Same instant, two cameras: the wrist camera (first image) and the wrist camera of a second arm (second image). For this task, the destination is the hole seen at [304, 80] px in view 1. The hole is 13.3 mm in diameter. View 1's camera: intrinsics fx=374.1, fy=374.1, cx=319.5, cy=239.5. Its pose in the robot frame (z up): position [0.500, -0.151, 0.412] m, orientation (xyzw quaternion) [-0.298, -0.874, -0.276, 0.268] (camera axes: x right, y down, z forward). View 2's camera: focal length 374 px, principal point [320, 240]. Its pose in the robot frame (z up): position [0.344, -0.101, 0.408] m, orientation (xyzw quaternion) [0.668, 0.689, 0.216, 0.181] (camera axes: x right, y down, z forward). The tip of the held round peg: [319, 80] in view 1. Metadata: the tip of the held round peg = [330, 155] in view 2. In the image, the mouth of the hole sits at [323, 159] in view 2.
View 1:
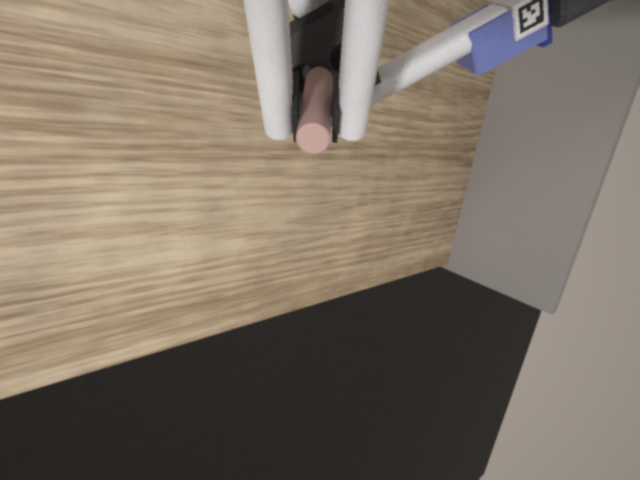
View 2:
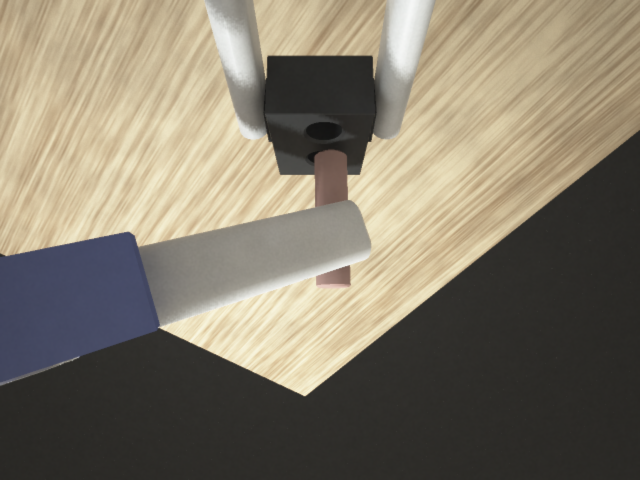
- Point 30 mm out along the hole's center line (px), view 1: [302, 107]
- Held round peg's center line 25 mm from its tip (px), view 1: [316, 105]
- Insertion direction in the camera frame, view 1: [0.00, -0.69, 0.72]
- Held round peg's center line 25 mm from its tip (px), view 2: [331, 215]
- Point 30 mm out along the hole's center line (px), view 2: [323, 227]
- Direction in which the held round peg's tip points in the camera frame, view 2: [-0.02, -0.98, 0.19]
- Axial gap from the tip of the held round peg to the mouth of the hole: 1.8 mm
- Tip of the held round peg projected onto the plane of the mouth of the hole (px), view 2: [330, 151]
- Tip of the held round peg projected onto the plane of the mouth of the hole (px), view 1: [319, 79]
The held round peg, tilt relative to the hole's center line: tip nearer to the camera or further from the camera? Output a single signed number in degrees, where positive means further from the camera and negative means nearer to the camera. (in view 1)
-2
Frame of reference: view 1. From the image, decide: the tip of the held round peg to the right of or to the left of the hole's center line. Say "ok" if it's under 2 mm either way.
Right
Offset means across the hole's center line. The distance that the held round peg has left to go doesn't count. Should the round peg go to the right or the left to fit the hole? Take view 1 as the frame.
It should go to the left.
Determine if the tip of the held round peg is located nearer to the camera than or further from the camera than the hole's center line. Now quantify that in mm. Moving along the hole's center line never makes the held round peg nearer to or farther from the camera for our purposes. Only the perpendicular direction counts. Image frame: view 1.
0.7 mm nearer
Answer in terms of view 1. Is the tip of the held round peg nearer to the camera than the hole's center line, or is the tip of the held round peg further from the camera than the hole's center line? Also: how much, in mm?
0.7 mm nearer
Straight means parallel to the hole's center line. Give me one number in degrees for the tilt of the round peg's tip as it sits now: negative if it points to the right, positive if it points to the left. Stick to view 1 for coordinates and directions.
-3°
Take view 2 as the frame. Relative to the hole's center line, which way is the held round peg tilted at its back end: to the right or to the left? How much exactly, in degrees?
1° right
